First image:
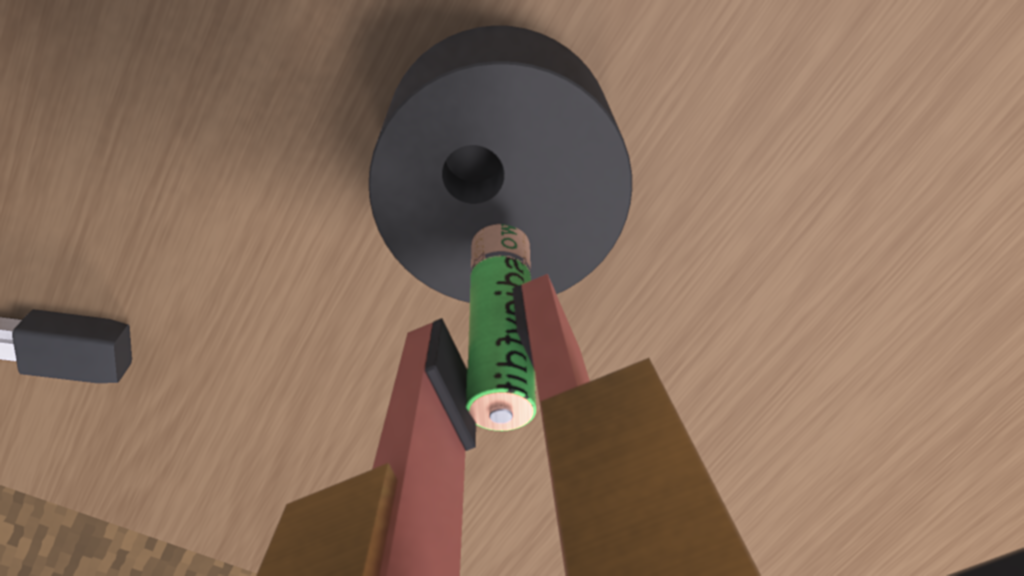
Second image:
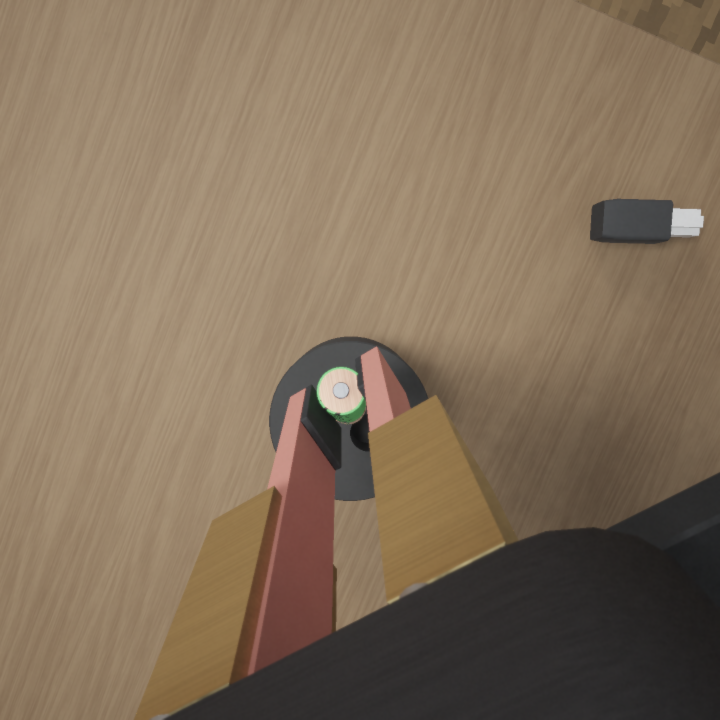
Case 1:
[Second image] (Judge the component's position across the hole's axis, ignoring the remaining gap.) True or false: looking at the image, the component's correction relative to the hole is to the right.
True
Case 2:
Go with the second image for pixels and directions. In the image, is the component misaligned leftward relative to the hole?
Yes
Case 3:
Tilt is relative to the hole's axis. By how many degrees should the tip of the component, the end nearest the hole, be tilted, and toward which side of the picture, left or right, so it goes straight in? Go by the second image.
2° to the left
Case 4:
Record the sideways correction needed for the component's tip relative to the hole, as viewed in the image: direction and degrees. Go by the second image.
Left, 2°
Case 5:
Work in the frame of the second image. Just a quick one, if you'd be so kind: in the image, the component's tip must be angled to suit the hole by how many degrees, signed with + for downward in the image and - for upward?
-15°
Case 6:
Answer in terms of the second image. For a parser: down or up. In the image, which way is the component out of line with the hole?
up
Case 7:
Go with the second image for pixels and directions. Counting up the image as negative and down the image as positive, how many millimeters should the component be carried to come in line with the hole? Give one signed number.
+13.2 mm
